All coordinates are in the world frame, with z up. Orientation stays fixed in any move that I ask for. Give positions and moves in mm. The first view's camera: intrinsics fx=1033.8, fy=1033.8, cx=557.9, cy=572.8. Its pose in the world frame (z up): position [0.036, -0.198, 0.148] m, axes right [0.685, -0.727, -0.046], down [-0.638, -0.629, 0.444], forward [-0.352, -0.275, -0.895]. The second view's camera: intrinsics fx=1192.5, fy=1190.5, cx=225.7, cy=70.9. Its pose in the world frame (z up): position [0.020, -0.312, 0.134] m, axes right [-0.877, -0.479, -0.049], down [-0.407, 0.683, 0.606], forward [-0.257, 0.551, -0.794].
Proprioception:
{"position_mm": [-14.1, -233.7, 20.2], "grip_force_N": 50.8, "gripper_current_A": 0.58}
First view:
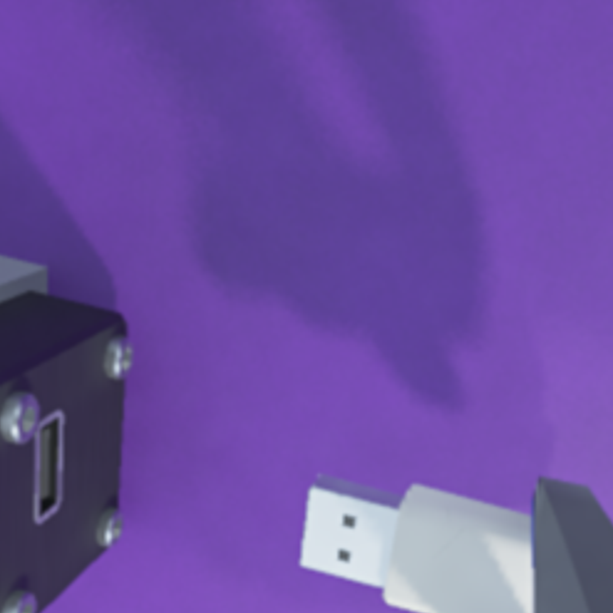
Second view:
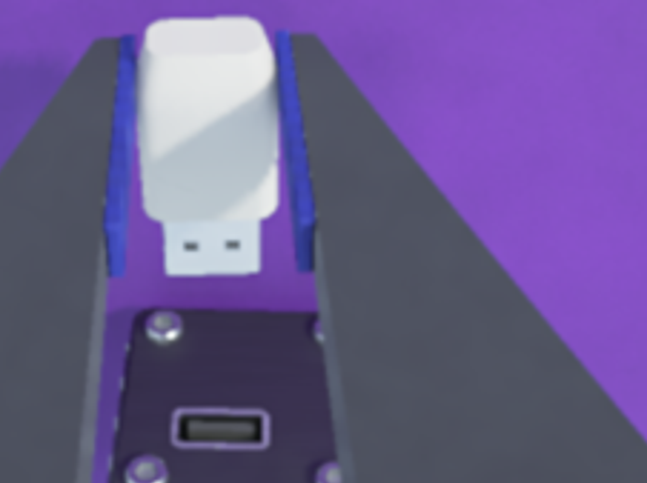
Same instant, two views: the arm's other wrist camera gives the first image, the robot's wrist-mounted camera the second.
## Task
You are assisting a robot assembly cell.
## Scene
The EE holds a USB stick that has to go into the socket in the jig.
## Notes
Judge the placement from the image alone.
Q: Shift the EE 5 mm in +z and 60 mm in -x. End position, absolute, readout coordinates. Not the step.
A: [-74.1, -233.7, 25.2]
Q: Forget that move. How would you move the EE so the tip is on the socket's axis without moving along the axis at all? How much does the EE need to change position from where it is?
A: [-0.4, -0.2, 1.9]
